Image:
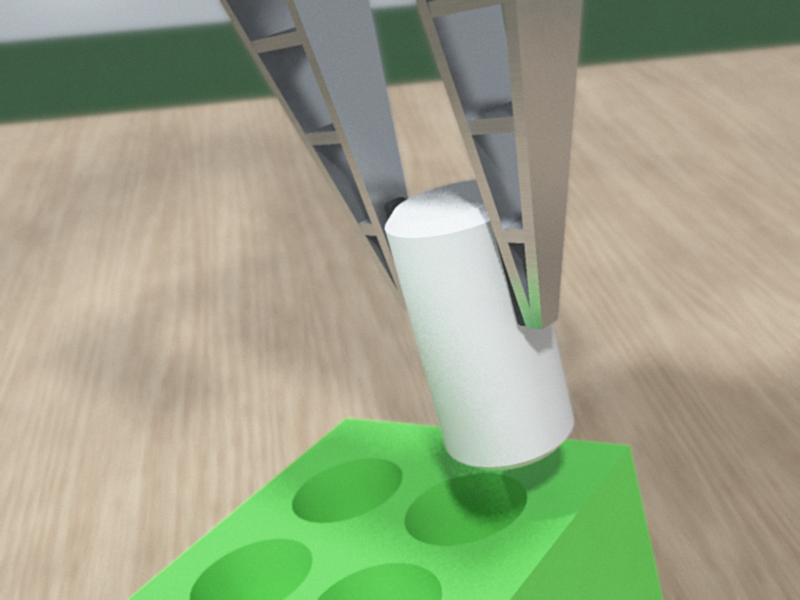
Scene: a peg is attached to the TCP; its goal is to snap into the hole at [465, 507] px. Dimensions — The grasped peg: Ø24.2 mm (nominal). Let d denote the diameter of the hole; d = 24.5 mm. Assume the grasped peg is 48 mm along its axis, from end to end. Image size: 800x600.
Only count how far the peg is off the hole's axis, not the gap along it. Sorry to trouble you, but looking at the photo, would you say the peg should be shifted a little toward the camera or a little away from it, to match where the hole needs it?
away

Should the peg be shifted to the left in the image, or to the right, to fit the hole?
It should be shifted to the left.

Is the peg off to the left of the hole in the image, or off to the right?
It's off to the right.
